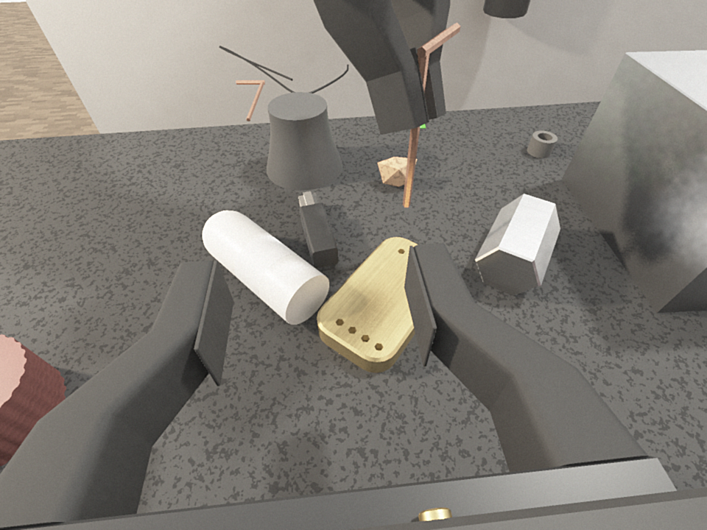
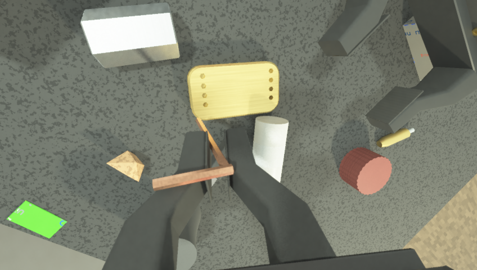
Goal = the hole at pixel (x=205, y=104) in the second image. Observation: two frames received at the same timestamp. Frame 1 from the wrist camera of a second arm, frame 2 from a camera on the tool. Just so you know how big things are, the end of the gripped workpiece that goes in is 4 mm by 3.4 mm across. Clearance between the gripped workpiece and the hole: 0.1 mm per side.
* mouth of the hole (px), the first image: (401, 251)
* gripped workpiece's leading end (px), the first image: (406, 205)
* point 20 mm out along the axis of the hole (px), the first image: (405, 224)
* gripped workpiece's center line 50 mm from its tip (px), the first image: (416, 115)
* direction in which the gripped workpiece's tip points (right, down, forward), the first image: [0.02, 0.64, 0.77]
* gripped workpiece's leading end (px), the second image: (198, 120)
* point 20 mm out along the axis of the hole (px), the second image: (209, 110)
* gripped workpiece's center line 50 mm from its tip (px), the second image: (213, 145)
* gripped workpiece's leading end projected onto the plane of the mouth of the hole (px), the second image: (194, 112)
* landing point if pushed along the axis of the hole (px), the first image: (401, 238)
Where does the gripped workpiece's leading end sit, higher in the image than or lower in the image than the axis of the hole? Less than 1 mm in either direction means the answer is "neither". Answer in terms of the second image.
lower
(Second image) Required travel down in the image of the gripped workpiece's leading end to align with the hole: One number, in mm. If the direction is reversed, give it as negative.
-6
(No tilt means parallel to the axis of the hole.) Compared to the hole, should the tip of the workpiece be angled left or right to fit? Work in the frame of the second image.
Right.
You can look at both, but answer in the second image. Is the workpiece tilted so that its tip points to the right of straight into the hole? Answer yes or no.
no
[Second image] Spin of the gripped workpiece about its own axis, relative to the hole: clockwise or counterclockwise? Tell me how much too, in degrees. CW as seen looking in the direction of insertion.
Unclear from this view: somewhere between 34° clockwise and 7° counterclockwise. I'd look again from closer, or from another side.
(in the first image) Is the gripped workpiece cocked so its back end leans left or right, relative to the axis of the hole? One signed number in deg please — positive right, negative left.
-1
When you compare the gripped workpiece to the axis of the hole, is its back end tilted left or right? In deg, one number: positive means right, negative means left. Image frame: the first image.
-1
